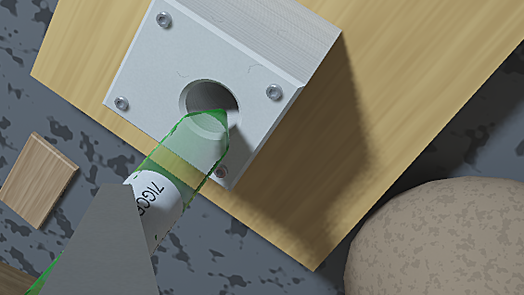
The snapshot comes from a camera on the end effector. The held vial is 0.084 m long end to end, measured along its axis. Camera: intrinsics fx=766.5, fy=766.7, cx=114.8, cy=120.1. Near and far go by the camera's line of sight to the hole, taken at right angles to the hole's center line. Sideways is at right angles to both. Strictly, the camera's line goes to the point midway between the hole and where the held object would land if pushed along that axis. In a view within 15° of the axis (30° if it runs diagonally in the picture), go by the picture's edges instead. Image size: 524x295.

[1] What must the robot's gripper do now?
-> Shift the held vial 3.1 mm left and 2.4 mm away from the camera. Then guide it straight in.
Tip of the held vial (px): (220, 114)
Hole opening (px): (209, 110)
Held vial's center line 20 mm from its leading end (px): (191, 151)
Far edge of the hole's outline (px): (195, 127)
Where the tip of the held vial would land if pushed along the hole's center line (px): (223, 111)
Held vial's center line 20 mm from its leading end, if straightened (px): (191, 151)
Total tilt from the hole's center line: 0.0°
